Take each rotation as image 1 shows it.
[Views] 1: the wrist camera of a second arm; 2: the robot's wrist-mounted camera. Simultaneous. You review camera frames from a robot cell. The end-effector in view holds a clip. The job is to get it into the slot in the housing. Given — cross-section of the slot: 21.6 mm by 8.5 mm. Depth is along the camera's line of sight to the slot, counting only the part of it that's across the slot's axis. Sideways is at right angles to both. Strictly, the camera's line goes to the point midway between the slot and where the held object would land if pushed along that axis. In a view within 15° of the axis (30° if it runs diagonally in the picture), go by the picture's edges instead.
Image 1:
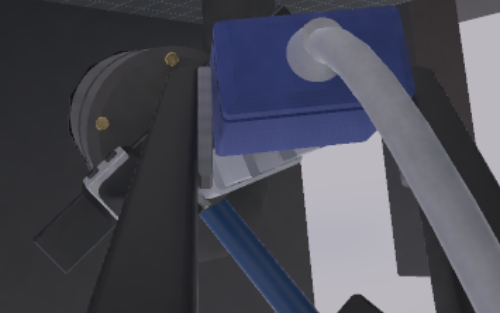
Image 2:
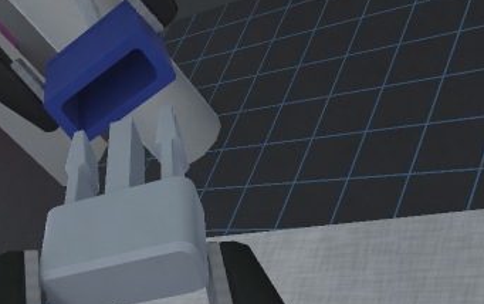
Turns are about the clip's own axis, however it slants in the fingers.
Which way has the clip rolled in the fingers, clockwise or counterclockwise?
Clockwise
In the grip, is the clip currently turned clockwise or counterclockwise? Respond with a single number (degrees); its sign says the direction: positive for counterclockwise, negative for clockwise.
-22
